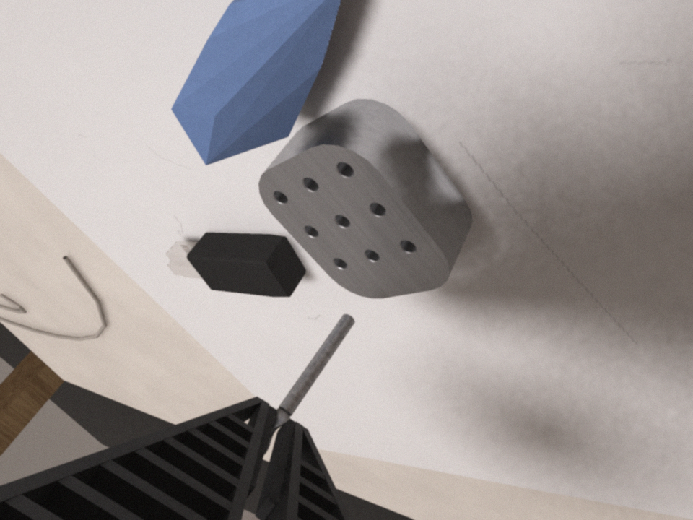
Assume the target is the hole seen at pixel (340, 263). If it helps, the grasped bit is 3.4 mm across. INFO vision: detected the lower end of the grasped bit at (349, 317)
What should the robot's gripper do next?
Swing the grasped bit's rear end 5° right and 5° closer to the camera, pivoting on its leading end. Move the grasped bit 8.6 mm left. Then push it straight in.
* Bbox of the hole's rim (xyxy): [333, 258, 346, 269]
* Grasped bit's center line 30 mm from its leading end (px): (276, 423)
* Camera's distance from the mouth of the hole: 14.2 cm
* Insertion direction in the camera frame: [0.43, -0.71, 0.56]
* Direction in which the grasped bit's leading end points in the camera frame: [0.52, -0.70, 0.49]
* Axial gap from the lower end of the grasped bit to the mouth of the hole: 11.6 mm
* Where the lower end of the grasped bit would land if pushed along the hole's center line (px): (369, 281)
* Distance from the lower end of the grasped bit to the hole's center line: 8.6 mm
